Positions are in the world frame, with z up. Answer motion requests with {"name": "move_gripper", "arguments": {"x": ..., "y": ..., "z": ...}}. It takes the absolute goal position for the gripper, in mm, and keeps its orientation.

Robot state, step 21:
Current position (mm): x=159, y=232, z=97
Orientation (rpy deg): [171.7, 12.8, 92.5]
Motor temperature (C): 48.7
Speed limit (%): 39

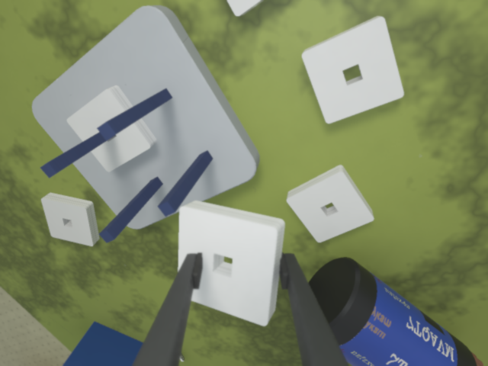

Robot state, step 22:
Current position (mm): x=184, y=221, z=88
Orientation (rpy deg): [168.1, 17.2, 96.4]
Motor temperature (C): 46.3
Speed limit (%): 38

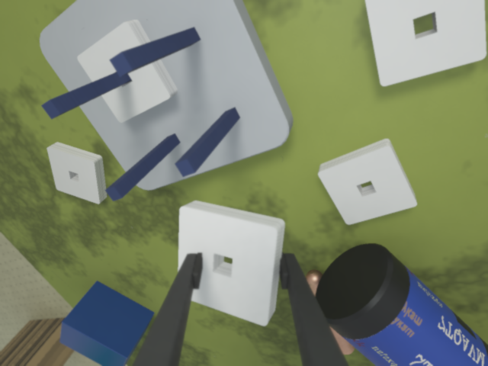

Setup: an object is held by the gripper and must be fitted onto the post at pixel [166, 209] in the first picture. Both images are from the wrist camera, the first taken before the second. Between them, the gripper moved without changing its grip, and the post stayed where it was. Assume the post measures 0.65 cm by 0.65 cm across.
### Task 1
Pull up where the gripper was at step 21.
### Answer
x=159, y=232, z=97
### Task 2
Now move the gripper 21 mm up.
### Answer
{"name": "move_gripper", "arguments": {"x": 184, "y": 221, "z": 109}}
